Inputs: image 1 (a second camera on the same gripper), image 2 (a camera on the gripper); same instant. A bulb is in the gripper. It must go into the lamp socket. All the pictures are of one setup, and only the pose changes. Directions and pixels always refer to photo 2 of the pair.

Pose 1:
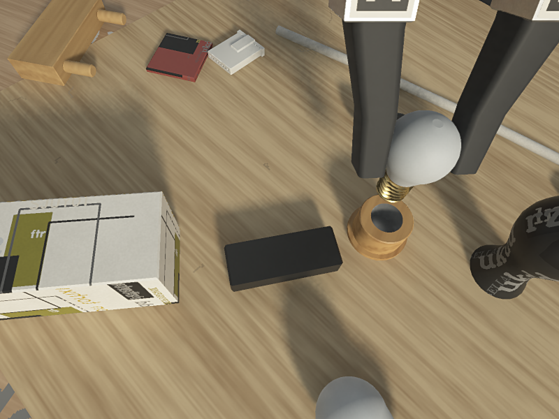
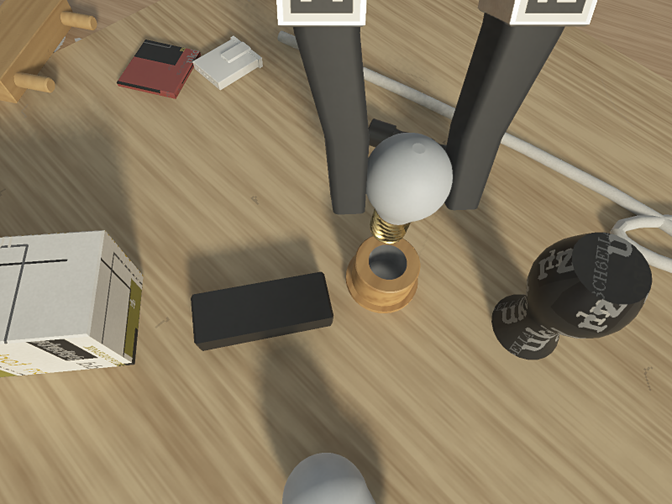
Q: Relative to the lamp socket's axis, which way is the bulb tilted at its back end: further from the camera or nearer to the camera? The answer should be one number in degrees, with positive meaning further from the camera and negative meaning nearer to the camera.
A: 2

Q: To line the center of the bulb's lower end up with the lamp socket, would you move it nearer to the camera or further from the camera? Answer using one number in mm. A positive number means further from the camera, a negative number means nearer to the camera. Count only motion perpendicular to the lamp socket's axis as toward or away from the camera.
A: -4.8

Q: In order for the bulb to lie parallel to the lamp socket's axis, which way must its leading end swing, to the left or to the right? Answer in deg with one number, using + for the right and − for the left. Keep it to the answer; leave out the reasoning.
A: 2

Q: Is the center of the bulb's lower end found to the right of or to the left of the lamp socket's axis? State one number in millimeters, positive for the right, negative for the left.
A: -3.7
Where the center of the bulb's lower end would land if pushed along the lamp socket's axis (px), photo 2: (381, 246)
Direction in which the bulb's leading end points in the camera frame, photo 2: [-0.10, 0.47, 0.88]
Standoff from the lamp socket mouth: 12.6 mm

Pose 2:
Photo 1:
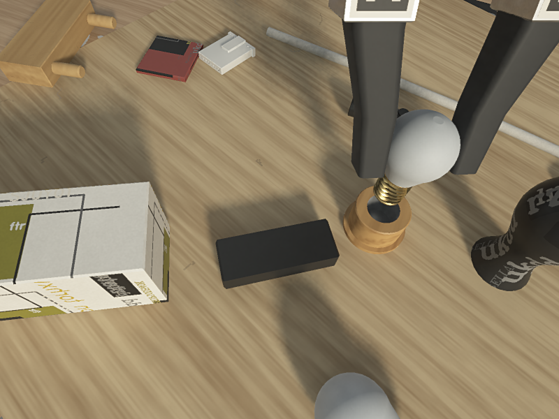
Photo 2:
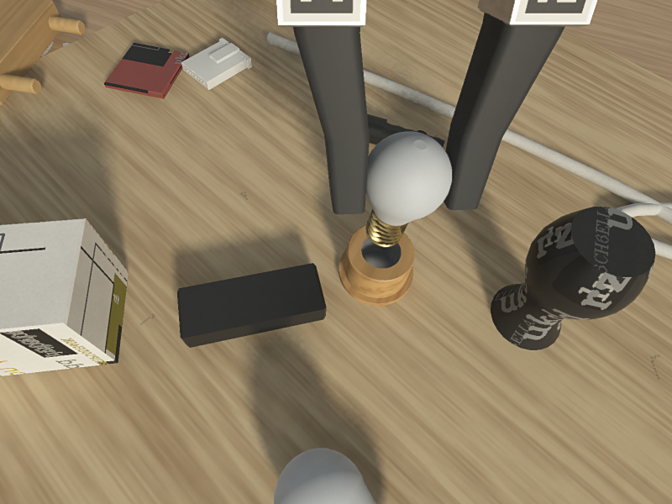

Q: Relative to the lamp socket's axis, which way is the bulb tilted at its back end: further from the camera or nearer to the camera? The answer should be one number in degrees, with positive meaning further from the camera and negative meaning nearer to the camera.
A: 5

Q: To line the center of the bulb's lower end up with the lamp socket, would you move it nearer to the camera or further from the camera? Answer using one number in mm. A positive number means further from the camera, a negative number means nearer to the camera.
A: -2.5

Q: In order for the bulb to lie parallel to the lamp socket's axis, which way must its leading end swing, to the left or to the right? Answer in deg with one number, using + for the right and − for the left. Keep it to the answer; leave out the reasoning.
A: 5

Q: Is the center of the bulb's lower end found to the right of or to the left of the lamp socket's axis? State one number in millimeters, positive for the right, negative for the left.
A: -1.0
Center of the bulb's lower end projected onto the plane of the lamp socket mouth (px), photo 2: (380, 243)
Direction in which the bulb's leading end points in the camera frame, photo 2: [-0.16, 0.54, 0.83]
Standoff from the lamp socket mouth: 6.9 mm

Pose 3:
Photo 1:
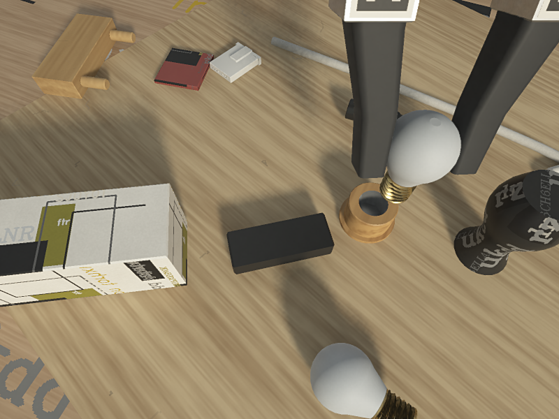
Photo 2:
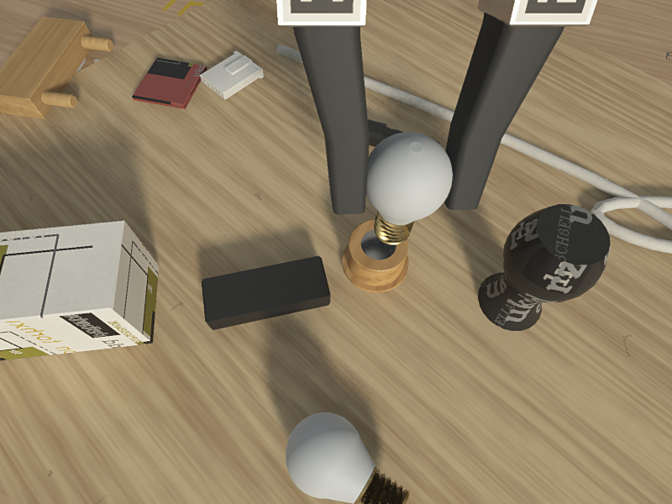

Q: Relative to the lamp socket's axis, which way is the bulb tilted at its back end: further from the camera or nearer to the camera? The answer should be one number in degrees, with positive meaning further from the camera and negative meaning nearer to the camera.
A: 2

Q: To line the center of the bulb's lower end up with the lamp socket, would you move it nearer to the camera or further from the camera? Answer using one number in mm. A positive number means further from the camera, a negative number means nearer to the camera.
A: 6.9

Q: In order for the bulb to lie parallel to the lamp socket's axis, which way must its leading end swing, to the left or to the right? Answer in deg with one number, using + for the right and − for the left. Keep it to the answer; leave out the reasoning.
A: 2

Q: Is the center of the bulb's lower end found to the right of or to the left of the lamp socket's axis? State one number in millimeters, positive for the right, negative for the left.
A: 3.3
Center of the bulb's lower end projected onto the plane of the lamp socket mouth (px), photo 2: (384, 262)
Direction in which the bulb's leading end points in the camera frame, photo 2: [-0.05, 0.50, 0.87]
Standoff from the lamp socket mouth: 22.3 mm

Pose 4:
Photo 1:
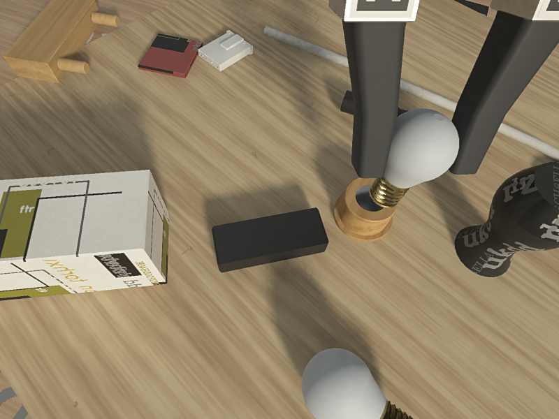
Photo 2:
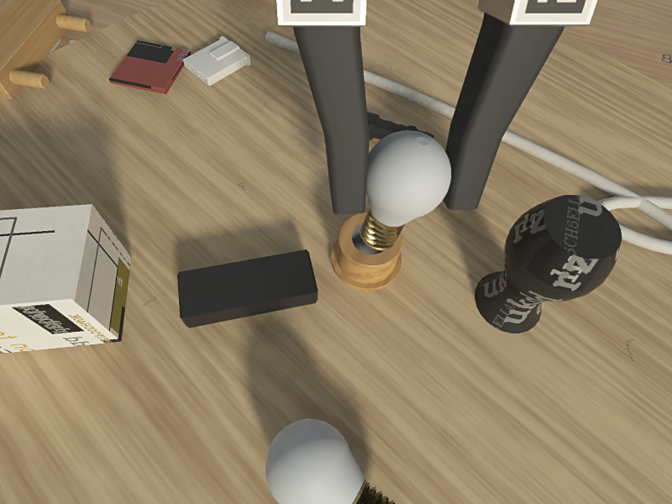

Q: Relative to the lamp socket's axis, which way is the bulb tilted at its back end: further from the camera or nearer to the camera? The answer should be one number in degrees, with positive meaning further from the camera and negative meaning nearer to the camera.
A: 11

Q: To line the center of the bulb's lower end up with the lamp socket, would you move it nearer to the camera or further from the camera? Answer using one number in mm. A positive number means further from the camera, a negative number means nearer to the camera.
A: 6.7

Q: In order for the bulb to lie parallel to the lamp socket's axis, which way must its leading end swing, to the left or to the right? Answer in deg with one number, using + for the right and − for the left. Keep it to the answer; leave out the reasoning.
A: 8

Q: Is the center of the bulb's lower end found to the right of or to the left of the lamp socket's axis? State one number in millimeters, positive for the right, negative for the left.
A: 2.0
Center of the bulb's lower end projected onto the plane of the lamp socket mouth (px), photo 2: (372, 255)
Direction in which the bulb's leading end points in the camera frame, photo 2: [-0.23, 0.60, 0.76]
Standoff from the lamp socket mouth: 12.1 mm
